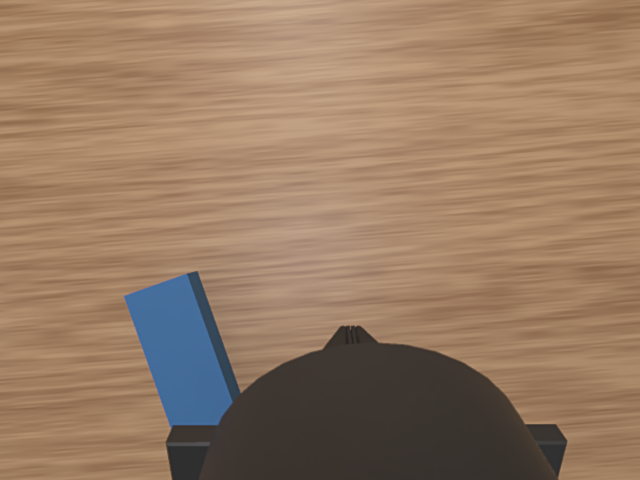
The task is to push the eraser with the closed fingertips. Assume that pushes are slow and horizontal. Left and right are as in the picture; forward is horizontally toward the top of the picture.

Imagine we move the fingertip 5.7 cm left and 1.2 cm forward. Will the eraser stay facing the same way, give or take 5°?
No.
